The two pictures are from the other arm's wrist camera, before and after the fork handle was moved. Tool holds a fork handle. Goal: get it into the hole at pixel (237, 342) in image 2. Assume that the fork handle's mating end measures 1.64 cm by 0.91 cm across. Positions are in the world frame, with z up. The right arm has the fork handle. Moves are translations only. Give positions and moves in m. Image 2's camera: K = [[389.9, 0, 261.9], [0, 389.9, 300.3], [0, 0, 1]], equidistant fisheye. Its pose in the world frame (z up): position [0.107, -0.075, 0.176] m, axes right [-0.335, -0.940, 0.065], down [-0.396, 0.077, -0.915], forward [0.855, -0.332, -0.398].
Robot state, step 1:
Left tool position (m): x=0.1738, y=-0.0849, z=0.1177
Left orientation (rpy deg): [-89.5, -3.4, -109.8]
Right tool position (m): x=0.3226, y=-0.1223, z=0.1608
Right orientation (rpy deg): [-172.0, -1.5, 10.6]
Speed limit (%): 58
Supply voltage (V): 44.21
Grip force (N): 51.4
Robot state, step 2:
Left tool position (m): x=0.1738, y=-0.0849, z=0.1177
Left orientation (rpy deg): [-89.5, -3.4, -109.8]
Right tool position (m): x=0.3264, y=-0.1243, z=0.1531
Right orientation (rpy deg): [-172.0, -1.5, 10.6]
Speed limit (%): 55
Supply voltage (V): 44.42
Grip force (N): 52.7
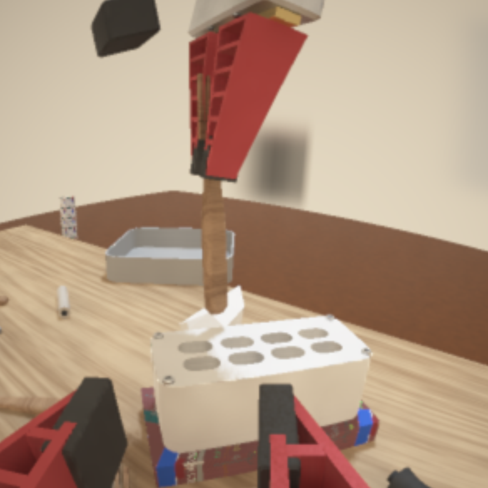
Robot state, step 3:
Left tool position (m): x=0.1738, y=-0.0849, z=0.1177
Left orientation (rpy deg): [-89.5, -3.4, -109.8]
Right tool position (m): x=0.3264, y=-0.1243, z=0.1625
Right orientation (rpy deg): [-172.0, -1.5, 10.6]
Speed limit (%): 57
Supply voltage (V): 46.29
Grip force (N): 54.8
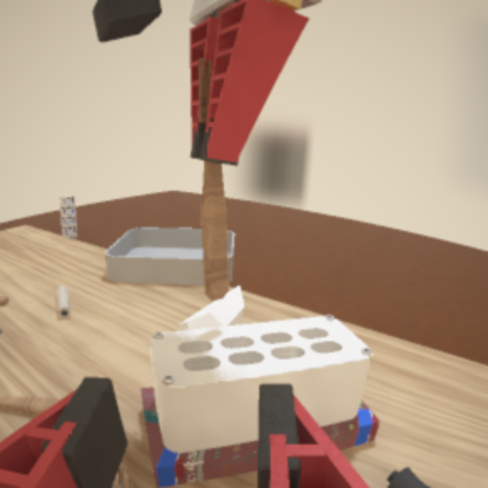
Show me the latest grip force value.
54.8 N

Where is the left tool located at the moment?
x=0.1738, y=-0.0849, z=0.1177

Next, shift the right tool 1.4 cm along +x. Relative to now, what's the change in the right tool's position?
x=0.0140, y=0.0000, z=0.0000
